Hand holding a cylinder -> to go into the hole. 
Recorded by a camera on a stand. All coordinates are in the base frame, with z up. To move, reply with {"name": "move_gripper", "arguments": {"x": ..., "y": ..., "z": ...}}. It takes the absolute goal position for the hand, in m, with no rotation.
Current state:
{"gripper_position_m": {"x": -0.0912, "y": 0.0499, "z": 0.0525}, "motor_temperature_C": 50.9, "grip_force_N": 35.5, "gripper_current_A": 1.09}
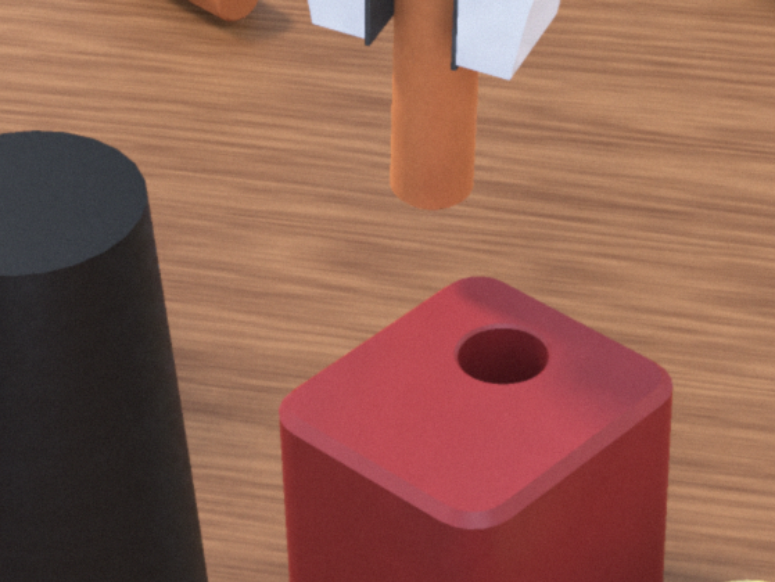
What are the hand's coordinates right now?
{"x": -0.0912, "y": 0.0499, "z": 0.0525}

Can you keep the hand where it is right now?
{"name": "move_gripper", "arguments": {"x": -0.0912, "y": 0.0499, "z": 0.0525}}

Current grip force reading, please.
35.5 N

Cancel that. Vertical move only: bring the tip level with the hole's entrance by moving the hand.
{"name": "move_gripper", "arguments": {"x": -0.0912, "y": 0.0499, "z": 0.0425}}
